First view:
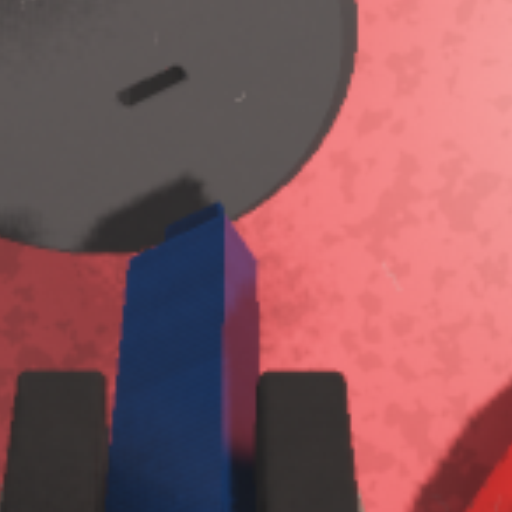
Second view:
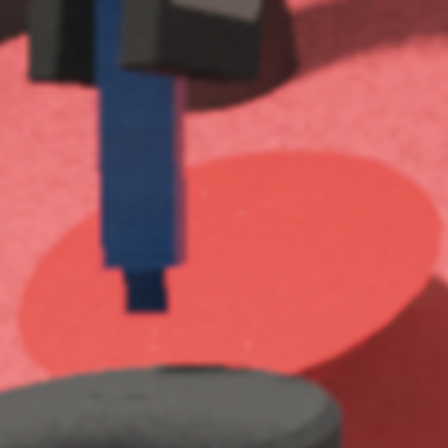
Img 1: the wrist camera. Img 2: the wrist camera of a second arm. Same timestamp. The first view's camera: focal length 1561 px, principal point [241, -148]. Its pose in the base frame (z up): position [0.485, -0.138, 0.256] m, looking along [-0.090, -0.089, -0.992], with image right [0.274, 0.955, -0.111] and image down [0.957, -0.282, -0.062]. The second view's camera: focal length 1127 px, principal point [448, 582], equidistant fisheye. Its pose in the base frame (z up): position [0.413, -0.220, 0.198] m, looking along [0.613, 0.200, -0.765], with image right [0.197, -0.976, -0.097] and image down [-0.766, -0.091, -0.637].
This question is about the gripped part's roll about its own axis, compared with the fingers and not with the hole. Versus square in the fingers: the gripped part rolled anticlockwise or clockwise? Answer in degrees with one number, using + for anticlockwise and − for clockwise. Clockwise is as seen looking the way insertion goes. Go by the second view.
31

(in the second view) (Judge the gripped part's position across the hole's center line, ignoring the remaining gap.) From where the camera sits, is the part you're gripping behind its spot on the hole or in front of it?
Behind

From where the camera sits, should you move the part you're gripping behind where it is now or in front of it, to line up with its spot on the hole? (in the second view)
In front

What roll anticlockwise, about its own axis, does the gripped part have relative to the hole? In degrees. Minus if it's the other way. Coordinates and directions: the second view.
1
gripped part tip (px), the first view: [194, 217]
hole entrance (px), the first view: [151, 88]
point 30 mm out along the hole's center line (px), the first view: [138, 327]
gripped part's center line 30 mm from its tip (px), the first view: [183, 505]
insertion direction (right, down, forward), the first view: [-0.03, -0.38, 0.92]
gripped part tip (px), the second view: [146, 315]
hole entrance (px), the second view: [121, 394]
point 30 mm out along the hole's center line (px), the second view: [104, 106]
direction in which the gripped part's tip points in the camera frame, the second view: [-0.03, 0.92, 0.40]
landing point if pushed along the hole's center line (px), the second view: [150, 374]
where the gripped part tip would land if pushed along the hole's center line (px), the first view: [195, 169]
